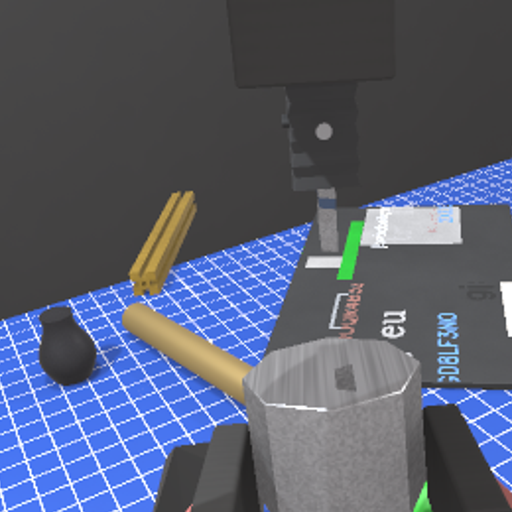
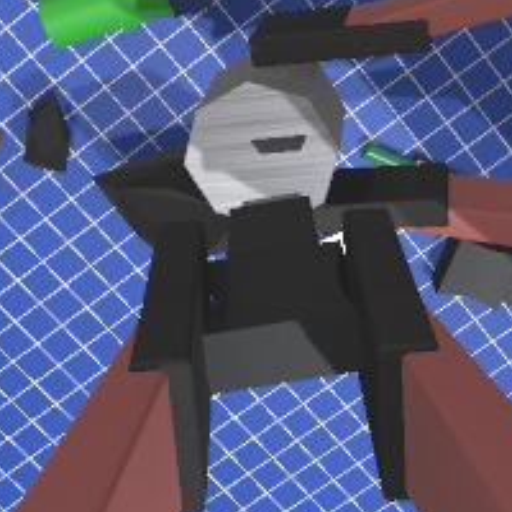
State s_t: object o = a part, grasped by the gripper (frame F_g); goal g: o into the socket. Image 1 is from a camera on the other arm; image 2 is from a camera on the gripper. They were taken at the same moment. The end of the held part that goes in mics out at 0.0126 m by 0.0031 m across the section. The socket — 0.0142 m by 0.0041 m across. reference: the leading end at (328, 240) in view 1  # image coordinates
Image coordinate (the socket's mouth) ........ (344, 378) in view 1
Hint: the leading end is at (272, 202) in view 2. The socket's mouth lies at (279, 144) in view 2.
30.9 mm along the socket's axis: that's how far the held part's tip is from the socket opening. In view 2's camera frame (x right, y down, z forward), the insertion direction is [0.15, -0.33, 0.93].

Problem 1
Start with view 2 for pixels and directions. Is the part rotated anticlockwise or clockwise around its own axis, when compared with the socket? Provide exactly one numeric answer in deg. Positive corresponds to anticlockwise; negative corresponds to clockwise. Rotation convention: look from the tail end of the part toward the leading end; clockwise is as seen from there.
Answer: +1
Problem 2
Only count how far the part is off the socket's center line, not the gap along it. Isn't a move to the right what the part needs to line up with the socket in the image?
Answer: No
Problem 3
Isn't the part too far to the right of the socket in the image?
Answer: Yes
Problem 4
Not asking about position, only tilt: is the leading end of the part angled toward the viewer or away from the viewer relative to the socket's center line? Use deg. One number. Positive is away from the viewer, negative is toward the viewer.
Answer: +5
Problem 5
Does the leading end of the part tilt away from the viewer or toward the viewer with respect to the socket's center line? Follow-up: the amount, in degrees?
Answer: Away, 5 deg
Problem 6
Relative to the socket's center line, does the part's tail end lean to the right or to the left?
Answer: Right
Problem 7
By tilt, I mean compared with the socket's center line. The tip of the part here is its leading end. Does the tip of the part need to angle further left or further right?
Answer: Further right
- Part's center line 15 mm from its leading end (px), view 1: (323, 167)
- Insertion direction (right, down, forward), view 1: [0.11, 0.94, 0.32]
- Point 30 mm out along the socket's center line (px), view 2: (263, 198)
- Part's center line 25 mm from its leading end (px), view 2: (276, 255)
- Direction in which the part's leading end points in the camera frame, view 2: [-0.01, -0.28, 0.96]
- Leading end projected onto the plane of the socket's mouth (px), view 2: (287, 147)
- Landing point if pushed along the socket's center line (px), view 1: (341, 382)
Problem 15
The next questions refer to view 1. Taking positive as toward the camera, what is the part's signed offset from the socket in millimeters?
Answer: +2 mm
